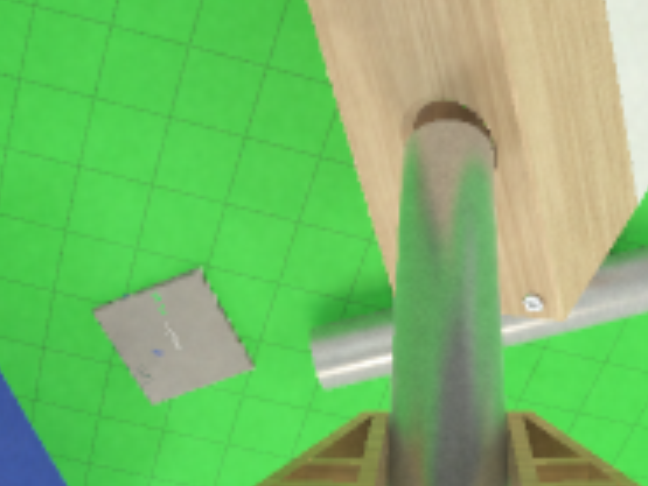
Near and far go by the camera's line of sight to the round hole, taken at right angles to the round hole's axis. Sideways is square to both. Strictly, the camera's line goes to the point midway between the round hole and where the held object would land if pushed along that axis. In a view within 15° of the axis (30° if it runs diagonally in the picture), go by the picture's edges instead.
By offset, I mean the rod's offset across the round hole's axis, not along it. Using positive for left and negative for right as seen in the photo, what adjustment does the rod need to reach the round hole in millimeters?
+2 mm

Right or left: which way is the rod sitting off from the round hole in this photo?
right

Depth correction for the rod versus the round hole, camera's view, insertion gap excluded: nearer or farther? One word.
farther

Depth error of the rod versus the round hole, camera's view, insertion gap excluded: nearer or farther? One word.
nearer

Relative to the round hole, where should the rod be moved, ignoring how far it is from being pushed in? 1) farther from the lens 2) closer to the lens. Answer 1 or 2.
1

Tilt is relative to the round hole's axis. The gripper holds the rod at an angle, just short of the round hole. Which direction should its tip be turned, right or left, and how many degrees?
Right, 25 degrees

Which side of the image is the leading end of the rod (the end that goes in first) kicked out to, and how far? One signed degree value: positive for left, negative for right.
25°

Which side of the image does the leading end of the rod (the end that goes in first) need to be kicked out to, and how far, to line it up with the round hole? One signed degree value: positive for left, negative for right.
-25°
